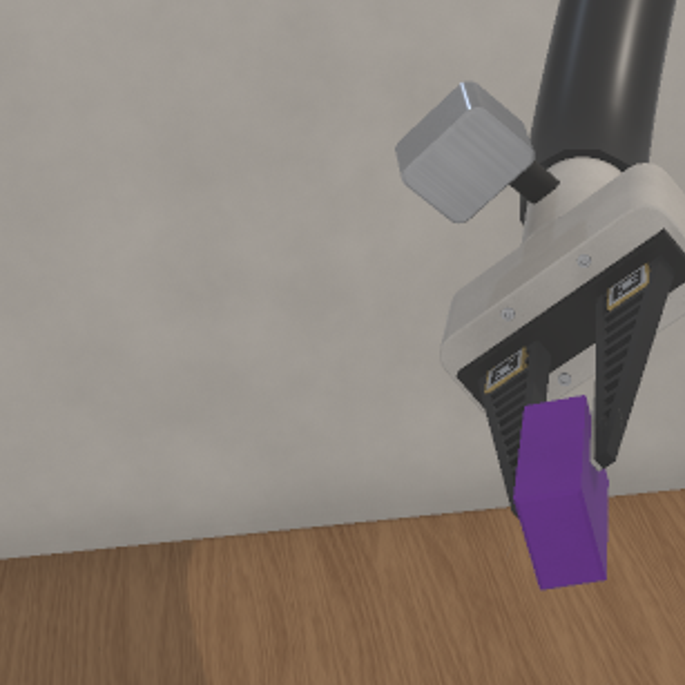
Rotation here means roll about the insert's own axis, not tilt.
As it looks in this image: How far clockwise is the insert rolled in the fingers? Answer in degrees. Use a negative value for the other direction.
24
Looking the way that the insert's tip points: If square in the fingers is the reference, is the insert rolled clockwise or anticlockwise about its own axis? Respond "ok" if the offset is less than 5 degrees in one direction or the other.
Anticlockwise
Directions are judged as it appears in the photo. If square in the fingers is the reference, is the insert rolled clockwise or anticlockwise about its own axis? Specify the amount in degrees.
24 degrees clockwise
